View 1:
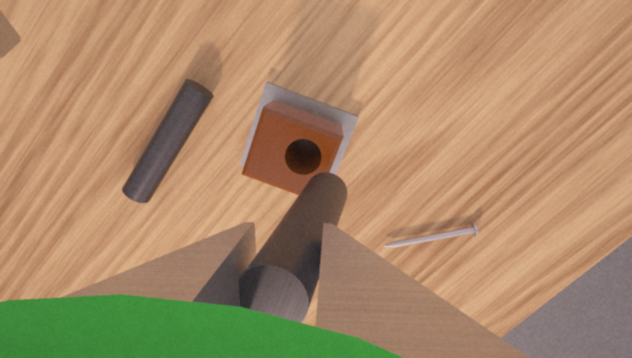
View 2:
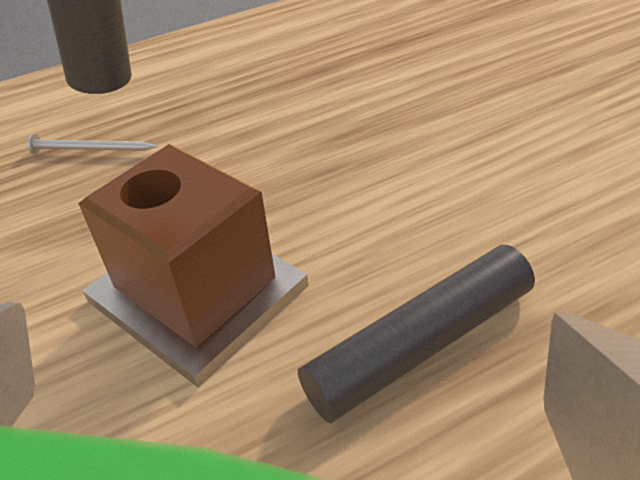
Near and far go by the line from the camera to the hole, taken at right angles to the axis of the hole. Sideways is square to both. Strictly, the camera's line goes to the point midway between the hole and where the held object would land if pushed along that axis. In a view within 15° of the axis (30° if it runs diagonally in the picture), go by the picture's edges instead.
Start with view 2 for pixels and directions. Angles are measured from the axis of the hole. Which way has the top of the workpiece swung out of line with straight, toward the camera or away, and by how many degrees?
Toward the camera, 5°
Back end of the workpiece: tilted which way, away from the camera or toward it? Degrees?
Toward the camera, 5°
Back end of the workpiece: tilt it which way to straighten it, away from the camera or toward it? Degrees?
Away from the camera, 5°
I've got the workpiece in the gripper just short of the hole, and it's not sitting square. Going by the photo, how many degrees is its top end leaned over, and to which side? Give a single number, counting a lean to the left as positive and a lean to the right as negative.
-7°
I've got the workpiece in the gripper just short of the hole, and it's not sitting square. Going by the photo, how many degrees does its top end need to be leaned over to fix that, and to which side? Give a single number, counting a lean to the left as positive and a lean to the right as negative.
7°
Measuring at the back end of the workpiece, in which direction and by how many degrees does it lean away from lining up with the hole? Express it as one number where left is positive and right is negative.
-7°
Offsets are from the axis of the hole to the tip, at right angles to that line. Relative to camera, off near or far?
Far
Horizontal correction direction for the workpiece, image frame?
right
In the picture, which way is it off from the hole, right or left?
left
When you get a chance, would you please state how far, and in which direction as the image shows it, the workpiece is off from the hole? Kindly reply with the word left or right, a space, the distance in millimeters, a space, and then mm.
left 3.8 mm
